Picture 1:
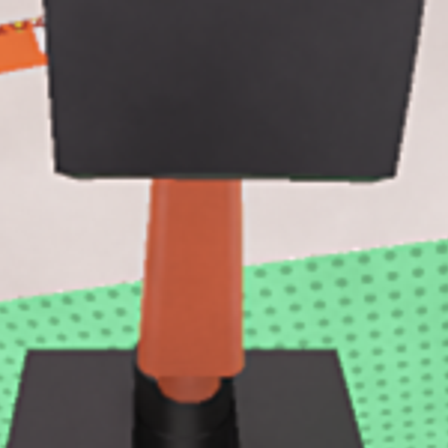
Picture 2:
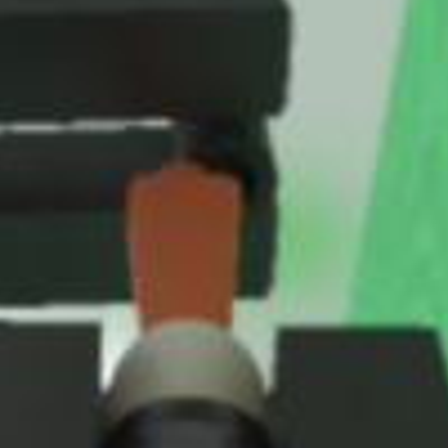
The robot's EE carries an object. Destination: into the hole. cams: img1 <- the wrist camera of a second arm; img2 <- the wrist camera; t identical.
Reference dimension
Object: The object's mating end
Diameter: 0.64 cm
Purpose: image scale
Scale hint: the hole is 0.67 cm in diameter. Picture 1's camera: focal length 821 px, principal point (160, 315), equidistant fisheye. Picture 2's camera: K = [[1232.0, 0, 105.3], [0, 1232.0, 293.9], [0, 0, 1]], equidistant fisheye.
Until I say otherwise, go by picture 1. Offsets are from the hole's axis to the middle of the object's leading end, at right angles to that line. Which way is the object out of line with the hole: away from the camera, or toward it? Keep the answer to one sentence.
It is out of line toward the camera.
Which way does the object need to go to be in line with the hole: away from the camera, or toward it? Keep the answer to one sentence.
It needs to go away from the camera.
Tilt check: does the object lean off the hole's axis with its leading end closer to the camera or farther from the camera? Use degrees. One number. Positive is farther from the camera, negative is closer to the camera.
2
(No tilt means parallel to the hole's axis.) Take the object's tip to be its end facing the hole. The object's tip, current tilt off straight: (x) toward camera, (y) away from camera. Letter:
y
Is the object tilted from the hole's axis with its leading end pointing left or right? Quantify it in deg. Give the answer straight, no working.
0°
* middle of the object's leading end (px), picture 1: (188, 381)
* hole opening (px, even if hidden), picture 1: (184, 353)
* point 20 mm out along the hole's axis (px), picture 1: (188, 188)
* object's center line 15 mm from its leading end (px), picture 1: (193, 262)
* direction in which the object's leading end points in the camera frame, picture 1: [0.00, 0.76, 0.64]
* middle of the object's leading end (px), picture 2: (183, 186)
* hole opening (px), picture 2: (227, 182)
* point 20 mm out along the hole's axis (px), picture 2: (244, 293)
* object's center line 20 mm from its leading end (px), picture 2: (185, 298)
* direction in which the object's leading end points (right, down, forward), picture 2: [0.04, -0.58, 0.81]
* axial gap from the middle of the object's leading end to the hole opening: 0.3 mm
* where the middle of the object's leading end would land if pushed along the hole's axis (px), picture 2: (183, 185)
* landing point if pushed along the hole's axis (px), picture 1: (188, 382)
